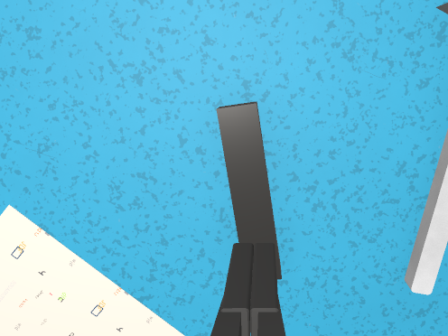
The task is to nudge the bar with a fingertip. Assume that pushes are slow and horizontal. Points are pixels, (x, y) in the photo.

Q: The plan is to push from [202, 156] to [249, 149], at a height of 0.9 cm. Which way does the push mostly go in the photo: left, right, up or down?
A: right

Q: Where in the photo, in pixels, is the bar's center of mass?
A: [251, 194]

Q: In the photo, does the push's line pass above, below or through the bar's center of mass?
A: Above it

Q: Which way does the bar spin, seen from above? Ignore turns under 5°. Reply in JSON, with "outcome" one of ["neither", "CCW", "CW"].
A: {"outcome": "CW"}
